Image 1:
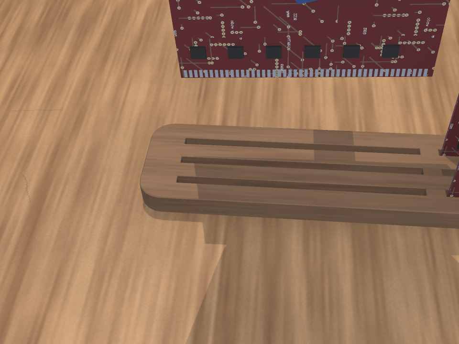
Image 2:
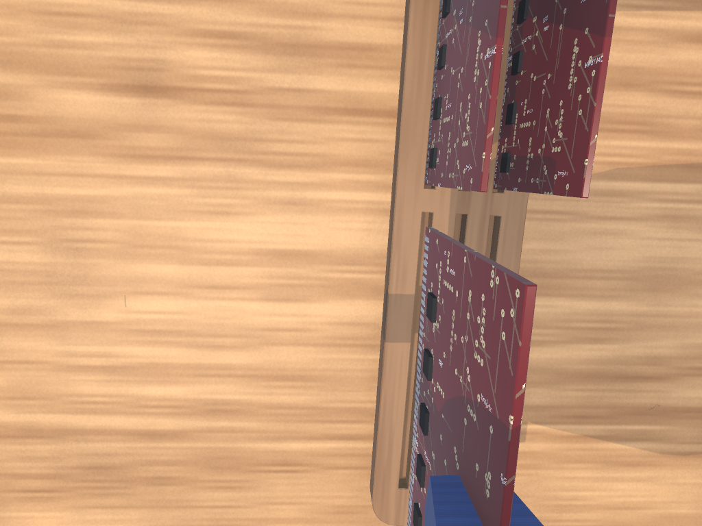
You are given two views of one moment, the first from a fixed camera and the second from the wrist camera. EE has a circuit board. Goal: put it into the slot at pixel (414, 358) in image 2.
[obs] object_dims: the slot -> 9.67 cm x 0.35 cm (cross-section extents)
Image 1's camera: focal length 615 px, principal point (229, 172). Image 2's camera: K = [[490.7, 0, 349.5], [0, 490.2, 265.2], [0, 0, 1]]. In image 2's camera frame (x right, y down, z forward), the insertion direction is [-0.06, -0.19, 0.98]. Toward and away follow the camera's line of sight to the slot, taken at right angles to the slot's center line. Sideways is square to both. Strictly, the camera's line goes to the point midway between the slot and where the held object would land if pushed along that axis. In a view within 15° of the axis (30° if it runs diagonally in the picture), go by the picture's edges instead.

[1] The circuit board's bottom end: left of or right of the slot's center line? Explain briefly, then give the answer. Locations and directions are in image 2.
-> Leading end at (417, 403), slot at (414, 358)
Gap along the axis ≈ 32.1 mm
Pushed straight in, it lands at (399, 358)
Its miss has a component of 14.5 px left
Scale that way ≈ 3.02 px/mm
Offset = 14.5 / 3.02 = 4.8 mm
So: left

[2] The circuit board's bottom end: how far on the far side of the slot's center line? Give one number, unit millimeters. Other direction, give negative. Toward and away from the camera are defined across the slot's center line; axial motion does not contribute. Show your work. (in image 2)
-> Image 2: leading end at (417, 403), slot at (414, 358)
Image 1: leading end at (304, 76), slot at (300, 145)
Let g be the gap along the axis, d the offset away from image 2's camera, and s the offset to the right in image 2
s ≈ -4.8 mm
In image 2 it looks 10.8 mm out along the axis: 0.41 g + 0.91 d + 0.03 s = 10.8
In image 1 it looks 26.5 mm out along the axis: 0.71 g - 0.34 d - 0.62 s = 26.5
Solving: g = 32.0 mm, d = -2.4 mm
So: -2.4

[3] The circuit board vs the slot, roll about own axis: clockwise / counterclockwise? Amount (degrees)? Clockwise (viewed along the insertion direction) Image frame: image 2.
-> 2 degrees counterclockwise

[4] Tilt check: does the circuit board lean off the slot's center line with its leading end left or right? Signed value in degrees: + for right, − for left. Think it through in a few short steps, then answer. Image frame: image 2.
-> Leading end at (417, 403)
20 mm back along its center line: (436, 445)
If it were straight, that would be at (434, 444)
The difference has a component of 1.2 px right
At about 4.4 px/mm, that's 1.2 / 4.4 = 0.3 mm
Its rear end leans asin(0.3 / 20) = 1° that way, so its leading end points left
So: -1

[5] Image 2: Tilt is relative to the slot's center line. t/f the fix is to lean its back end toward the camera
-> true

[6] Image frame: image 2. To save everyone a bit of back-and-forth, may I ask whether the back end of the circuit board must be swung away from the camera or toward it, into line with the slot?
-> Toward
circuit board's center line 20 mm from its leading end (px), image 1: (305, 32)
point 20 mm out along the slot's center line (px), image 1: (303, 109)
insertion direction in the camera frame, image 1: [0.04, 0.68, 0.73]
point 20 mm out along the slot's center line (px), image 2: (427, 383)
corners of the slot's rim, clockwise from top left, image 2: (422, 214), (433, 214), (408, 487), (398, 487)
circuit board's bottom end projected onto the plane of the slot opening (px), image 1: (300, 136)

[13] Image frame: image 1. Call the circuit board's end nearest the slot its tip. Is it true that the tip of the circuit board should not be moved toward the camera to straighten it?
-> No

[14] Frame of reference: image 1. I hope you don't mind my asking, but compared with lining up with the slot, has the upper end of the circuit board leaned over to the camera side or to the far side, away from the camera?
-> Camera side
